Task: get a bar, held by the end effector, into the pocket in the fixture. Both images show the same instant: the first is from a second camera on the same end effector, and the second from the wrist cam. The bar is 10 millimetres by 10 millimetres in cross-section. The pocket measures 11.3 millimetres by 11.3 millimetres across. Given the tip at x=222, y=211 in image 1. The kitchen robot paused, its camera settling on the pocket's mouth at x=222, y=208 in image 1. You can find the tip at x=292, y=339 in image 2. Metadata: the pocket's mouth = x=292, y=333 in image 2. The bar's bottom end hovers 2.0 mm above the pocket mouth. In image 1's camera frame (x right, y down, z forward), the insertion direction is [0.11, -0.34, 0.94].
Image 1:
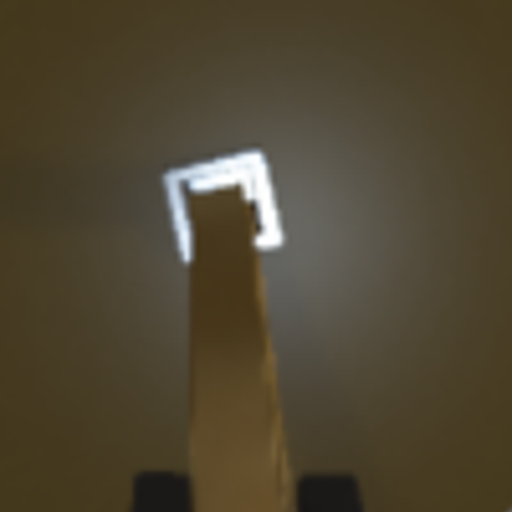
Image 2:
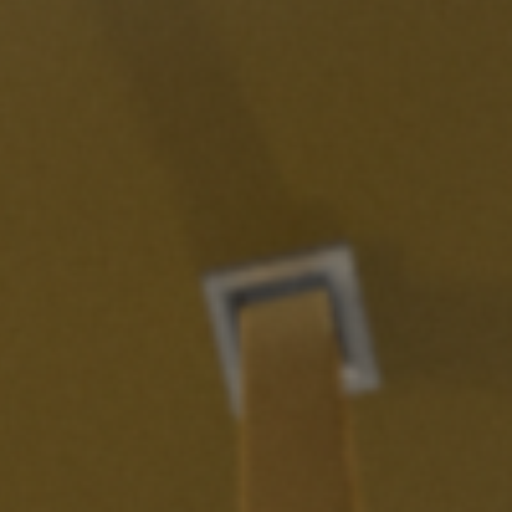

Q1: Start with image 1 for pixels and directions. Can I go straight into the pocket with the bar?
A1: Yes. It's lined up and straight, so push it straight in.
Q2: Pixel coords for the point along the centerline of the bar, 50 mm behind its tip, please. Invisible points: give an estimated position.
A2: x=230, y=317
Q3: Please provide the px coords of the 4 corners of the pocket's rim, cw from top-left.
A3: x=183, y=185, x=247, y=171, x=260, y=231, x=197, y=244
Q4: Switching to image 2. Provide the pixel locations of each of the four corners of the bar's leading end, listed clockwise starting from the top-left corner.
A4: x=239, y=307, x=326, y=288, x=344, y=370, x=259, y=389
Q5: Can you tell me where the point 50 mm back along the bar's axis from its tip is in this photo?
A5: x=303, y=503
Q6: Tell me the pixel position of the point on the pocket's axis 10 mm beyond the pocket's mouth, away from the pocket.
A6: x=294, y=361
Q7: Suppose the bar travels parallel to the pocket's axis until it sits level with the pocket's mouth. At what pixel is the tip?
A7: x=292, y=333
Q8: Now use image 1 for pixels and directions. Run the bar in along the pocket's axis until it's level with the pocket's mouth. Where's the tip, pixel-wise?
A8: x=222, y=207
